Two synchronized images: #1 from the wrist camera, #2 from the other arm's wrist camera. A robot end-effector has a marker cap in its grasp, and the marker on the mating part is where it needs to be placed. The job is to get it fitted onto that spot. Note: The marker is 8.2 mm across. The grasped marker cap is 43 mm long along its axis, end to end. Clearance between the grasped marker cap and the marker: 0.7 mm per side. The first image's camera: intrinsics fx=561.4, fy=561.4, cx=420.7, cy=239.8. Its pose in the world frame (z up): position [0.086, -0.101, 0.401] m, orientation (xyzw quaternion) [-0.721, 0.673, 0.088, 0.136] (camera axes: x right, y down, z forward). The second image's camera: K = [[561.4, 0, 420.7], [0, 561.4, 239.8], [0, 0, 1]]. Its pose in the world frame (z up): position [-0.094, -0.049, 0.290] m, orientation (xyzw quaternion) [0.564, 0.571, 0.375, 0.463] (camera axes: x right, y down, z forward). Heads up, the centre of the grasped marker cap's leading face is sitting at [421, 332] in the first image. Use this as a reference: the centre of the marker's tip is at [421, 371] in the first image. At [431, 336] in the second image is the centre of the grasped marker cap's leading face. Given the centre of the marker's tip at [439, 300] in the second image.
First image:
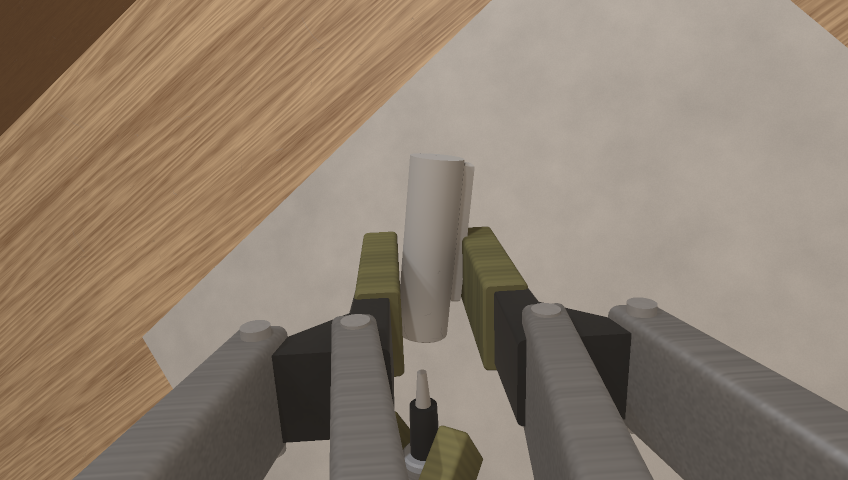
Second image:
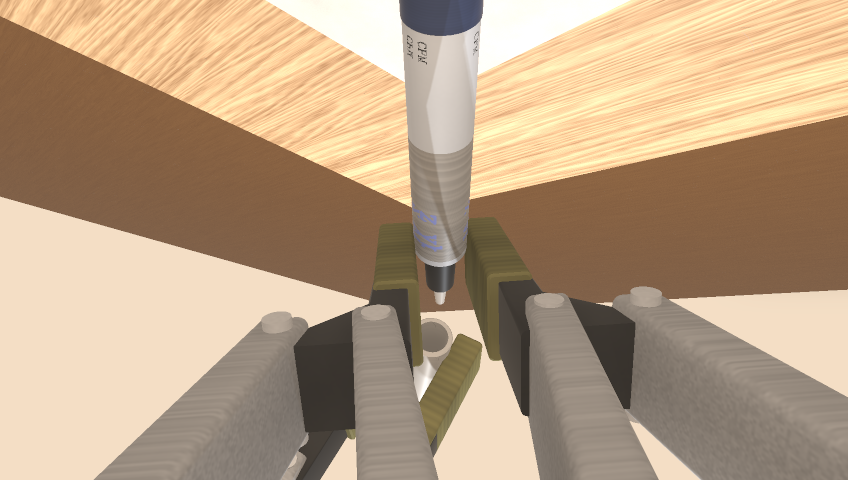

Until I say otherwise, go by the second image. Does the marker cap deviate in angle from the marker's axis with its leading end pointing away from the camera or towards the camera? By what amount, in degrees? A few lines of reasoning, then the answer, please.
Leading end at [431, 336]
30 mm back along its center line: [424, 373]
If it were straight, that would be at [432, 380]
The difference has a component of 6.8 px away from the camera
At about 2.79 px/mm, that's 6.8 / 2.79 = 2.4 mm
Its back end leans asin(2.4 / 30) = 5° that way, so its leading end points towards the camera
Answer: 5° towards
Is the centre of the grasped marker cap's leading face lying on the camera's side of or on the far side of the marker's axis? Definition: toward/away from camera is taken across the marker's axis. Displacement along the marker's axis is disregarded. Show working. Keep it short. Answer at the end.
The second image: leading end at [431, 336], marker at [439, 300]
The first image: leading end at [421, 332], marker at [421, 371]
Let g be the gap along the axis, d the offset away from the second image's camera, and s the offset to the right in the second image
s ≈ -2.4 mm
In the second image it looks 10.5 mm out along the axis: 0.53 g - 0.85 d - 0.01 s = 10.5
In the first image it looks 9.5 mm out along the axis: 0.87 g + 0.45 d + 0.22 s = 9.5
Solving: g = 13.5 mm, d = -3.9 mm
Answer: Camera's side
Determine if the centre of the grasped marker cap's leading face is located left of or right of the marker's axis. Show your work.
Leading end at [431, 336], marker at [439, 300]
Gap along the axis ≈ 13.5 mm
Pushed straight on, it lands at [431, 312]
Its miss has a component of 8.6 px left
Scale that way ≈ 3.63 px/mm
Offset = 8.6 / 3.63 = 2.4 mm
Answer: Left
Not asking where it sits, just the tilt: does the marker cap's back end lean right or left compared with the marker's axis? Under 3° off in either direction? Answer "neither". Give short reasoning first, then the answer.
Leading end at [431, 336]
30 mm back along its center line: [424, 373]
If it were straight, that would be at [432, 380]
The difference has a component of 8.5 px left
At about 2.98 px/mm, that's 8.5 / 2.98 = 2.9 mm
Its back end leans asin(2.9 / 30) = 6° that way, so its leading end points right
Answer: Left
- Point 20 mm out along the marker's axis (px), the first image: [418, 301]
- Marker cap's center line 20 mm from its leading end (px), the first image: [428, 254]
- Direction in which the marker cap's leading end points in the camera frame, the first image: [-0.08, 0.96, 0.26]
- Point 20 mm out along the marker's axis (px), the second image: [439, 335]
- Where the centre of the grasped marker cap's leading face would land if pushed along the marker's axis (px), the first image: [423, 380]
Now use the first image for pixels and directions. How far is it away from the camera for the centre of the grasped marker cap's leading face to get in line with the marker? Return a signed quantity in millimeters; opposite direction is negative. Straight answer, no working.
+4.5
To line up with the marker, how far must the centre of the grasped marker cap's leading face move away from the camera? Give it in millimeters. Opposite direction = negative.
+4.5
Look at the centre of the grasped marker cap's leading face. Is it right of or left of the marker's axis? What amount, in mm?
0.5 mm right
